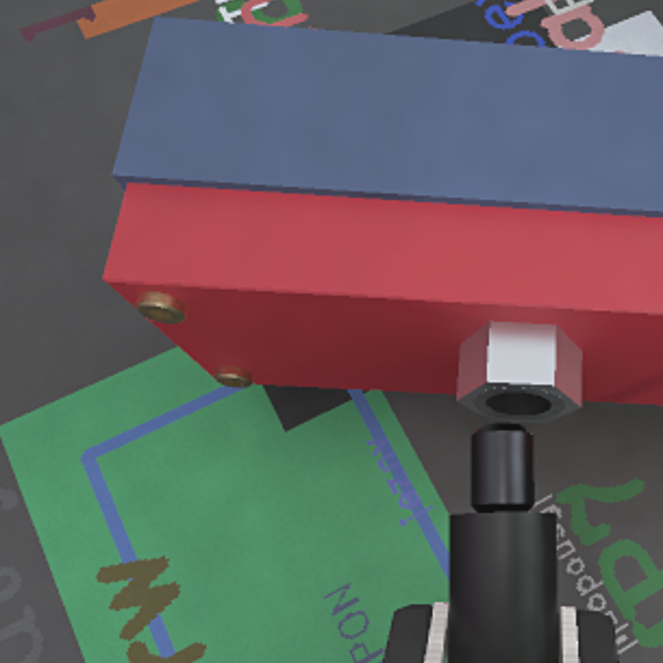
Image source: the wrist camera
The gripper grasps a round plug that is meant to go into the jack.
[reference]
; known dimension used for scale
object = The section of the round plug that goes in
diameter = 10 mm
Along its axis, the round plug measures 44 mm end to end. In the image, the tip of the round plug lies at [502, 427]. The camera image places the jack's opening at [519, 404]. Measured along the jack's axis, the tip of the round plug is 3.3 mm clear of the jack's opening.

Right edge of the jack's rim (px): [552, 406]
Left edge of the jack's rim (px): [485, 402]
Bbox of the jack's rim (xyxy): [485, 391, 552, 415]
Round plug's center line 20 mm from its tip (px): [503, 553]
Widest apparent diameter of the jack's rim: 66 px
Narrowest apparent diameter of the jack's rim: 23 px
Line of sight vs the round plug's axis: 79°
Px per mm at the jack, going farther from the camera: 2.2
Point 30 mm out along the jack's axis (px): [510, 597]
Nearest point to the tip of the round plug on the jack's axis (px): [518, 424]
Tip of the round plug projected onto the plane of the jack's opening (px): [503, 407]

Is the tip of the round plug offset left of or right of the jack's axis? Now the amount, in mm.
2.5 mm left

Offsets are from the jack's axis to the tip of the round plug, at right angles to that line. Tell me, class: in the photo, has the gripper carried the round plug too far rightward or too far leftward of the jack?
It has carried it too far leftward.

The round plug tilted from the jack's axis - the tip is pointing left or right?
Left

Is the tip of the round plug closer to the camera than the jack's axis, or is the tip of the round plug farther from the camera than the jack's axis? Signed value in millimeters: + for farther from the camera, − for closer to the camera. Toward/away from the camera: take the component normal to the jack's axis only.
1.9

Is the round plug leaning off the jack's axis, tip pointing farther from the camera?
No

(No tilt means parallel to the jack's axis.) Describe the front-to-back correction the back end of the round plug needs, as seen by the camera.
Leaning toward the camera
